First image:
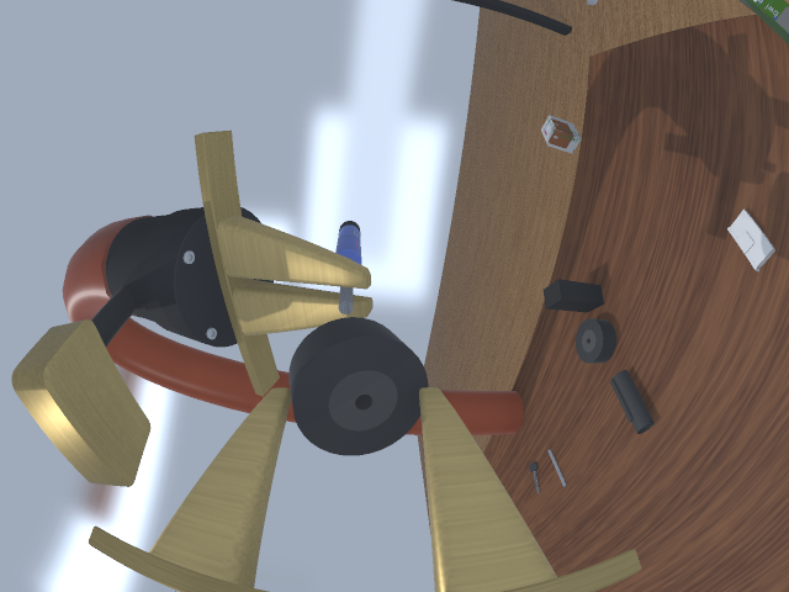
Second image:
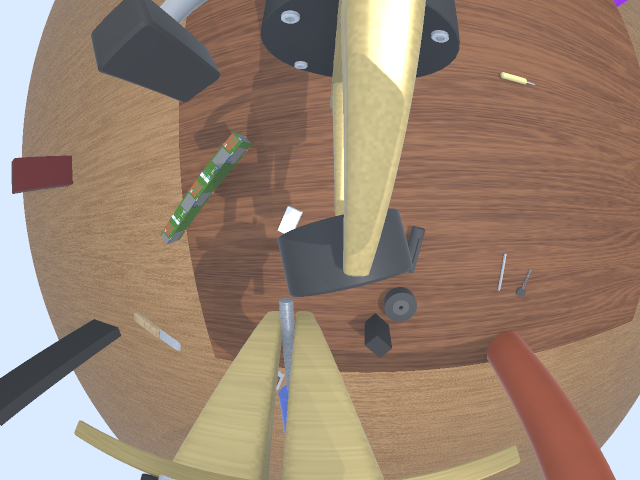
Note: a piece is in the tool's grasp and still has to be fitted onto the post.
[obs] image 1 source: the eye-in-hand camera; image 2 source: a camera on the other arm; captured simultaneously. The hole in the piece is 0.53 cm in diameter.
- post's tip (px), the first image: (346, 308)
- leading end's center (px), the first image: (349, 374)
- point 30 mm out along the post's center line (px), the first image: (344, 368)
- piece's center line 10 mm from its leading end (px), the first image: (356, 388)
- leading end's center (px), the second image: (351, 282)
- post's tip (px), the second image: (286, 300)
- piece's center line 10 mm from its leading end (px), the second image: (344, 252)
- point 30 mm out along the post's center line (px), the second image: (281, 210)
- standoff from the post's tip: 6 mm
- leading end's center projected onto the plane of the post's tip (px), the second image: (351, 300)
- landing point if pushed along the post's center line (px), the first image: (349, 362)

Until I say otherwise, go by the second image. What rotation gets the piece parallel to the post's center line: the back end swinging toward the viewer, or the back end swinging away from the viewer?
toward

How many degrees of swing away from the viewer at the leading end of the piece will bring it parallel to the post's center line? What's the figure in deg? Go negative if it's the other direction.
15.0

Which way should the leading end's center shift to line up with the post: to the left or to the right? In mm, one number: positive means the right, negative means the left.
-22

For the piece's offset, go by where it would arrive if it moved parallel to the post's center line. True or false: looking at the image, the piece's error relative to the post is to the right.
True

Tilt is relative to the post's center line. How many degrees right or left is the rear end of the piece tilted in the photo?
11.4° left.

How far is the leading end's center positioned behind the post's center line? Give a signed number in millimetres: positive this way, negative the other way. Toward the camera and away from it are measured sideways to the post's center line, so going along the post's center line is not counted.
-2
